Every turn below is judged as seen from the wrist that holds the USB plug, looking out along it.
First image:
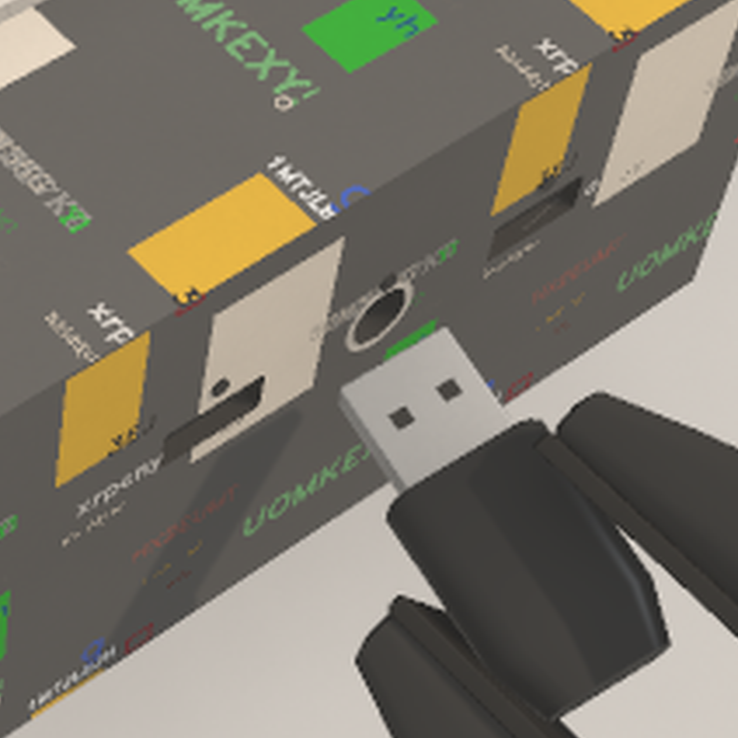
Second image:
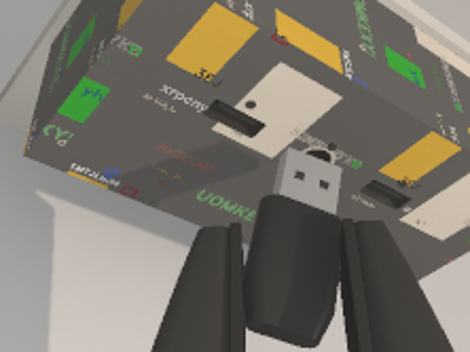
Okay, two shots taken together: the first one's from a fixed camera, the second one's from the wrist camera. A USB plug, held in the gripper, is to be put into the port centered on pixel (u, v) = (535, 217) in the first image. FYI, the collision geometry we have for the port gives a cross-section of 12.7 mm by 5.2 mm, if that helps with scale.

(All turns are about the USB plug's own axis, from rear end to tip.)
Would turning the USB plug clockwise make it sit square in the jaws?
No

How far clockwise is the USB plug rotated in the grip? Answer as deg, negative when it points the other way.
23
